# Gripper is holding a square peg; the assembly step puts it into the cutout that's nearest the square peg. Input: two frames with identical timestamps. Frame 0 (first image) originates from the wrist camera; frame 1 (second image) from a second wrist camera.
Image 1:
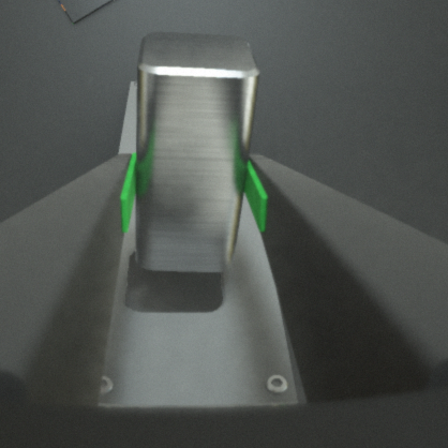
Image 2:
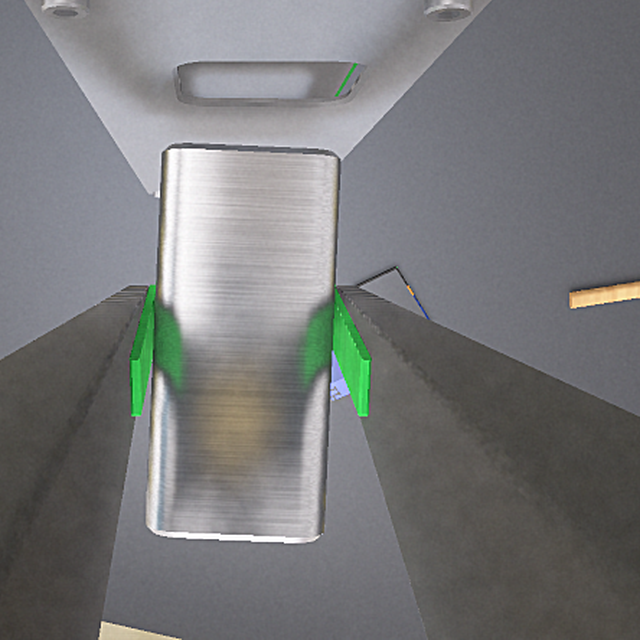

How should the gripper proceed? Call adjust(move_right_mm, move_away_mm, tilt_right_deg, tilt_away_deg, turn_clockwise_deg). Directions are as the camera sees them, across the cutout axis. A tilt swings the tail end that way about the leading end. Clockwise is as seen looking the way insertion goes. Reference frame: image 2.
adjust(3.4, -3.4, 2, 0, 0)
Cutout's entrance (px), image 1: (174, 276)
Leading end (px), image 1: (184, 241)
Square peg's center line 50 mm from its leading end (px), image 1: (193, 105)
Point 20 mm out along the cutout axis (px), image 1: (174, 231)
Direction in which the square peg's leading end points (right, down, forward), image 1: [-0.04, 0.85, 0.52]
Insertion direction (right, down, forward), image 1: [0.00, 0.85, 0.52]
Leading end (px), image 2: (249, 158)
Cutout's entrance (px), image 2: (268, 86)
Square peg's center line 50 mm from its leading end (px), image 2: (237, 427)
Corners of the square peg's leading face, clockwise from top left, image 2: (167, 141), (338, 149), (317, 172), (175, 166)
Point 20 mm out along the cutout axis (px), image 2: (267, 196)
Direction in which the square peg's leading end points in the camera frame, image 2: [0.04, -1.00, 0.00]
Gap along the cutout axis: 12.6 mm
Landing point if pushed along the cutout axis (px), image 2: (249, 91)
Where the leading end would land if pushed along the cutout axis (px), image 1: (183, 269)

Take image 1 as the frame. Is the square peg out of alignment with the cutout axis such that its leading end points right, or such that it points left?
Left
